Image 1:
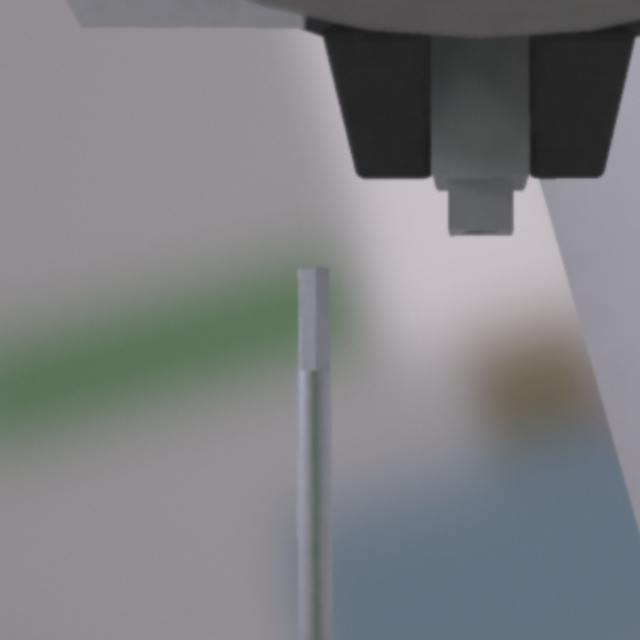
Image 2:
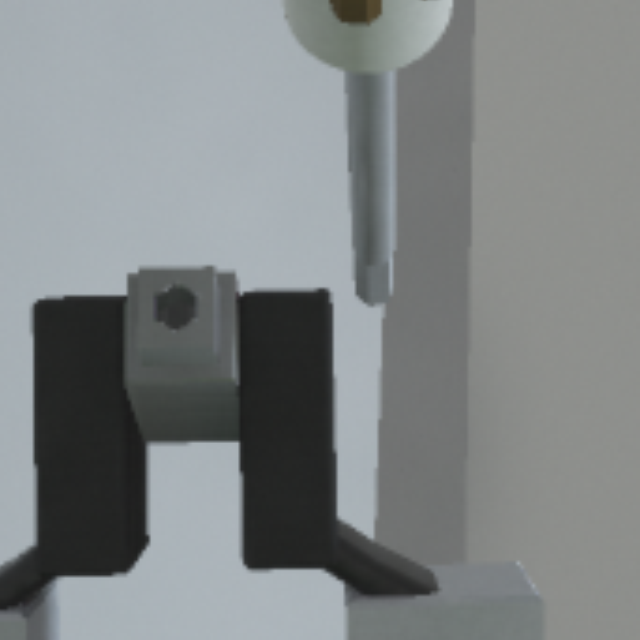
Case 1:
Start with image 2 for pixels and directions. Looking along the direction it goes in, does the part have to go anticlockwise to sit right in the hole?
Yes
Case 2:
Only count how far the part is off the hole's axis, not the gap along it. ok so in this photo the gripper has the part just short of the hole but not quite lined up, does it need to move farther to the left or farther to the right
farther to the left
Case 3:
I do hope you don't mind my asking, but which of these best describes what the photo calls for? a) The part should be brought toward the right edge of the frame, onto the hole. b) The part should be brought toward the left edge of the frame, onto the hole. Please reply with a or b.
b
